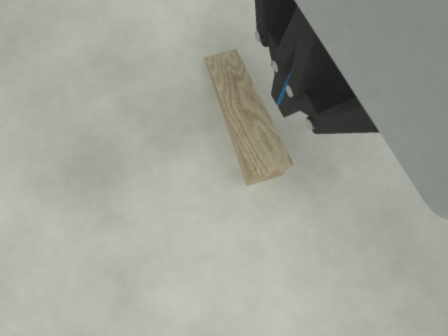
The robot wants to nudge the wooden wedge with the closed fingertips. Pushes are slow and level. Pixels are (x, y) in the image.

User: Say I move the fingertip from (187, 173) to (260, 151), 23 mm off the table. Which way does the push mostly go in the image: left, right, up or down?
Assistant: right

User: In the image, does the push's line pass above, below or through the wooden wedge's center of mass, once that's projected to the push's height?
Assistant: Below it

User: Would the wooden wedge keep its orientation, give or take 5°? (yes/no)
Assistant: no
